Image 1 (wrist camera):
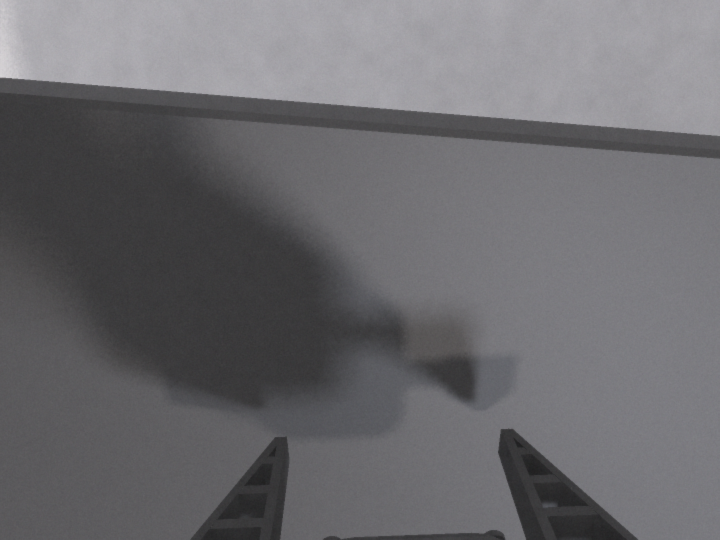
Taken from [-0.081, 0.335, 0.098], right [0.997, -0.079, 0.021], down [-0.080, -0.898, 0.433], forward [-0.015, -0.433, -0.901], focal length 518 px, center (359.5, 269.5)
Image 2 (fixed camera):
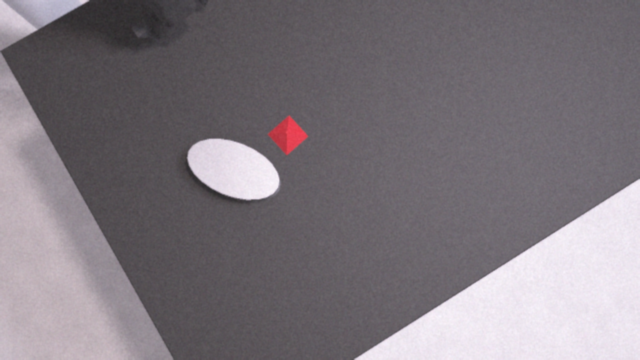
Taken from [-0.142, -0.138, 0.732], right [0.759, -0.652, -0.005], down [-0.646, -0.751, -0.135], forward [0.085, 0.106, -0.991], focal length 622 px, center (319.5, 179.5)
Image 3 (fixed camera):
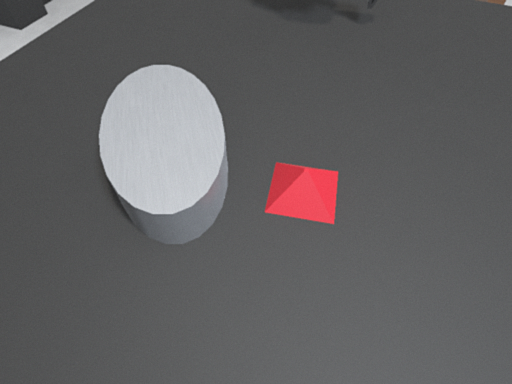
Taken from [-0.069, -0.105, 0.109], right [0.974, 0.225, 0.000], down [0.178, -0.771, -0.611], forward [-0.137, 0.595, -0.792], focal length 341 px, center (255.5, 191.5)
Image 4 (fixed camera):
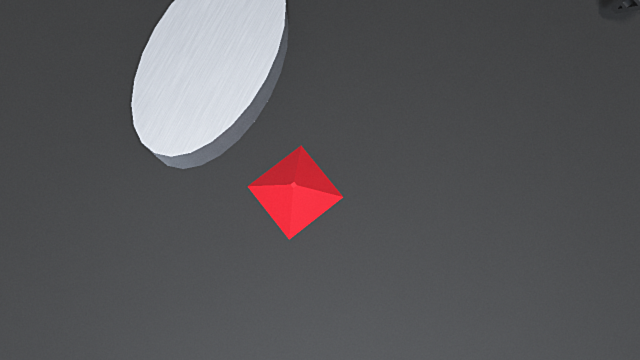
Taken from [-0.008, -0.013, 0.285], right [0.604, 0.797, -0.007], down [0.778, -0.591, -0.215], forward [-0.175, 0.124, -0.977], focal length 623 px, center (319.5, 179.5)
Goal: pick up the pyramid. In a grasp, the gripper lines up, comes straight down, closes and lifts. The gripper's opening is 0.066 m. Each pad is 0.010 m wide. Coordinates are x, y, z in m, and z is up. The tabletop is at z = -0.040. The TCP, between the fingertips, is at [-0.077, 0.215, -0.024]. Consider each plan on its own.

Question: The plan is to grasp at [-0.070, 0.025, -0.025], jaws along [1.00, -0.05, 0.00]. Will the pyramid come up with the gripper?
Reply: No.

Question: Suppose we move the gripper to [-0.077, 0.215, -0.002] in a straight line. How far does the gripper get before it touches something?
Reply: All the way

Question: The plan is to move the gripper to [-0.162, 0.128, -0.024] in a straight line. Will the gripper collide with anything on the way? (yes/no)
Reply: no

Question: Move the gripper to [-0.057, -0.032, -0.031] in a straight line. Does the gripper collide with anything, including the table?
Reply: No.
